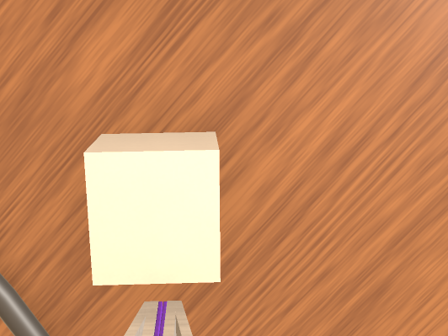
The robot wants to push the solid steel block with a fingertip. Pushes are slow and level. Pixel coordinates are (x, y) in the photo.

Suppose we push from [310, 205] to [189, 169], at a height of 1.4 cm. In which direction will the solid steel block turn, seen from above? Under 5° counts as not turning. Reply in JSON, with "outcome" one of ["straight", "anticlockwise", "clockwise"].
{"outcome": "anticlockwise"}
